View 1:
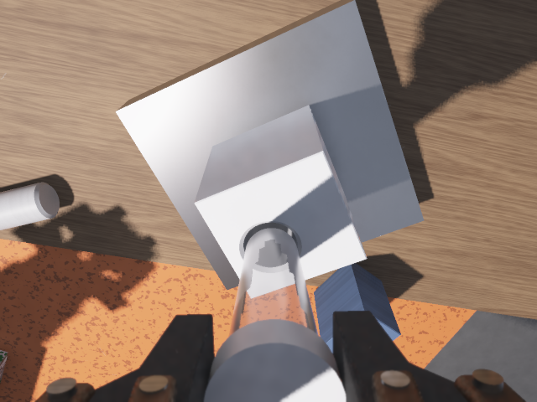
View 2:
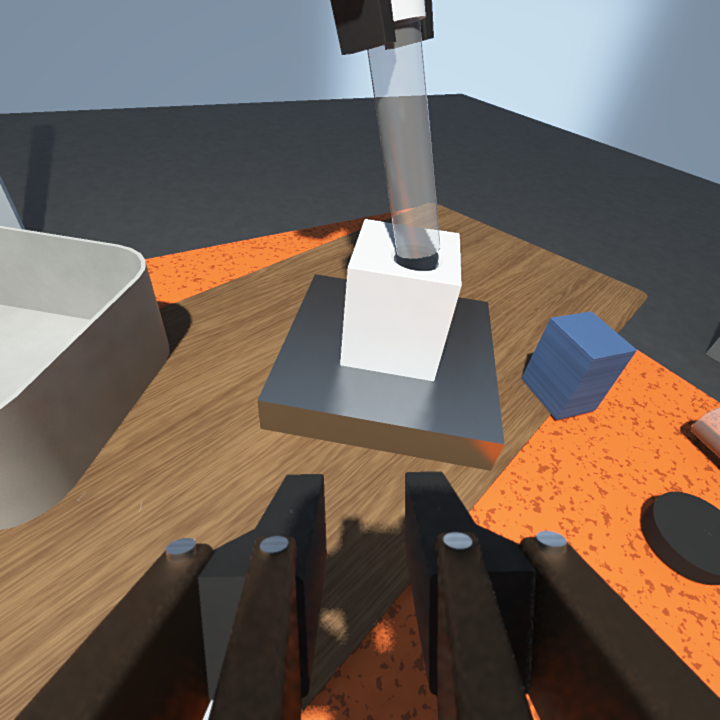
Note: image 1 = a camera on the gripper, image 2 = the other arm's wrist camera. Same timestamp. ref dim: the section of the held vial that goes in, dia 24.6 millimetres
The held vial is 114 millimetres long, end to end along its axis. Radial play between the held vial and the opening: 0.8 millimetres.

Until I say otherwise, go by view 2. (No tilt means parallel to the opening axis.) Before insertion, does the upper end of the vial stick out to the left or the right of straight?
left

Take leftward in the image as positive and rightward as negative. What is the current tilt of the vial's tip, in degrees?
-17.4°

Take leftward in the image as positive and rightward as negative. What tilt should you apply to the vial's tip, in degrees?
17.4°

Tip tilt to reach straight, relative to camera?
7.0° away from the camera.

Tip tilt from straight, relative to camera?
7.0° toward the camera.

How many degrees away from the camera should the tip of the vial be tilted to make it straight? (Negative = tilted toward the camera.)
7.0°
